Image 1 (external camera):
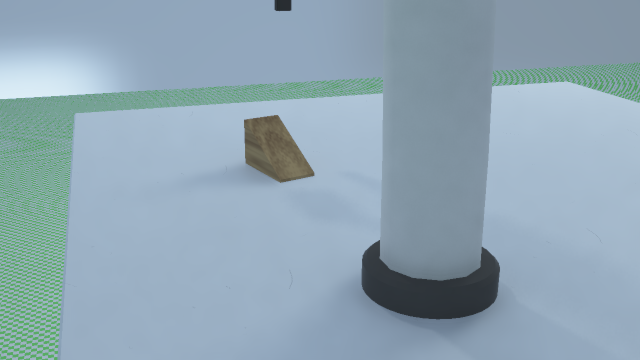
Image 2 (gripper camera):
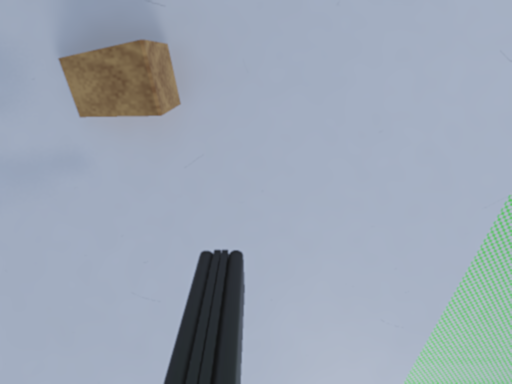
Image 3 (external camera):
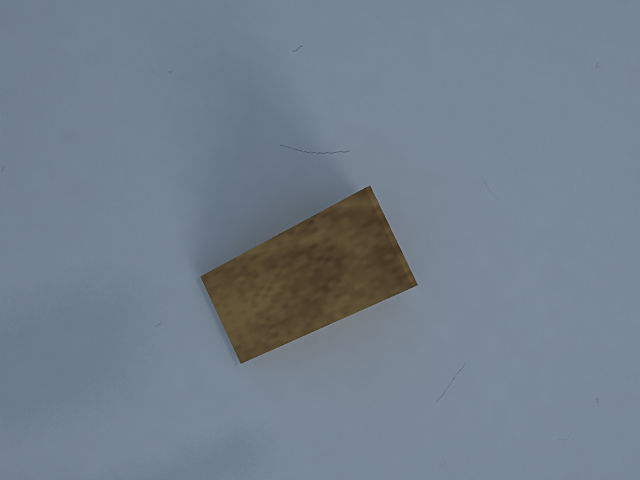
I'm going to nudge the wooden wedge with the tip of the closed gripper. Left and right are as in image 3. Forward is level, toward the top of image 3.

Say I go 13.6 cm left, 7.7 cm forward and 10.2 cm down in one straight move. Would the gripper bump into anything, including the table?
No
